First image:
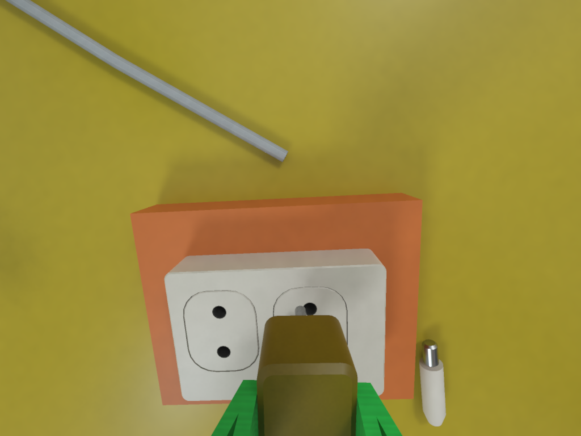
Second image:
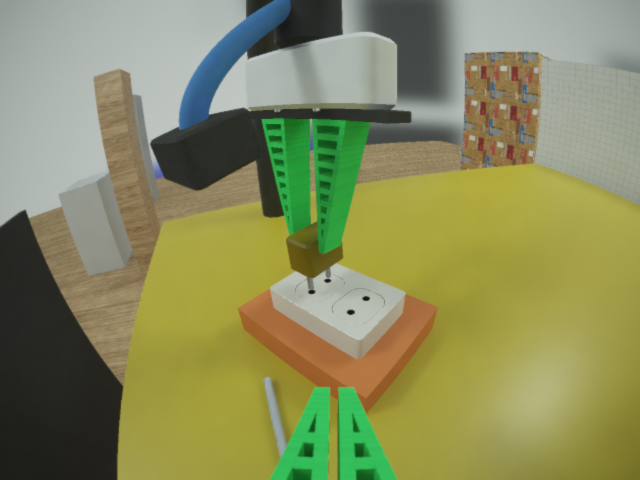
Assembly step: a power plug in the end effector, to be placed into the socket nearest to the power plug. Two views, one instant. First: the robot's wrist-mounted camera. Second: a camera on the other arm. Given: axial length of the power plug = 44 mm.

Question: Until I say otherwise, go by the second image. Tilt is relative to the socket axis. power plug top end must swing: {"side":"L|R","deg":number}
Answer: {"side":"R","deg":2.9}
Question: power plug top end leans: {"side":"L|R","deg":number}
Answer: {"side":"L","deg":2.9}
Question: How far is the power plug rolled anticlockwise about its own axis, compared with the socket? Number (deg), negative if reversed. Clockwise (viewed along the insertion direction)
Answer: -2.3
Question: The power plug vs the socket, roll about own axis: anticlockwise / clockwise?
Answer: clockwise
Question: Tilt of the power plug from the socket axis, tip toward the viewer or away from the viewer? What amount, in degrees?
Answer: away, 0.4°
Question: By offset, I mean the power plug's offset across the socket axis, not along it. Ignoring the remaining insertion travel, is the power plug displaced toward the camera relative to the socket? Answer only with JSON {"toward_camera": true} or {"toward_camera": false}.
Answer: {"toward_camera": true}
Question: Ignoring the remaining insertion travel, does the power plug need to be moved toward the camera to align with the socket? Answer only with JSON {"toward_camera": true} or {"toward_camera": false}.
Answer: {"toward_camera": false}
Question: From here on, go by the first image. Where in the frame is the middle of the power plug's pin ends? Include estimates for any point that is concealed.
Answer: [300, 332]
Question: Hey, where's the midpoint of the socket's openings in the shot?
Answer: [310, 329]
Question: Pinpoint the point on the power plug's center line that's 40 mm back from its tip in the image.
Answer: [306, 419]
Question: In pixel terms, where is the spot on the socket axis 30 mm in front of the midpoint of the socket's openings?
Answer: [315, 384]
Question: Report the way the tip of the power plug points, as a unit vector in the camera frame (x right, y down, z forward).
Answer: [-0.01, -0.17, 0.99]
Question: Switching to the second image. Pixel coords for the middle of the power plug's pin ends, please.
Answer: [320, 282]
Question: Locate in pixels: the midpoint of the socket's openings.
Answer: [319, 286]
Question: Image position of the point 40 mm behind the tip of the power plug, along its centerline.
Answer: [314, 236]
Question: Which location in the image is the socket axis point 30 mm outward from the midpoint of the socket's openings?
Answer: [317, 254]
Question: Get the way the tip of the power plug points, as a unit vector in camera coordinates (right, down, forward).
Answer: [0.11, 0.88, 0.47]
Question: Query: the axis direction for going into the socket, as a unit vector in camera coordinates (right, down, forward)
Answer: [0.06, 0.88, 0.47]
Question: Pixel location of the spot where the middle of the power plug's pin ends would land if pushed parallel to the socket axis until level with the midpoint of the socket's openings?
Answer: [320, 290]
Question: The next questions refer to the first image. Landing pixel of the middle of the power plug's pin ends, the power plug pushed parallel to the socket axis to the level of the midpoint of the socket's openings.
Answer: [300, 321]
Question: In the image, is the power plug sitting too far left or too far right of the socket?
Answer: Left
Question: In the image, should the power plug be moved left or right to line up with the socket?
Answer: Right
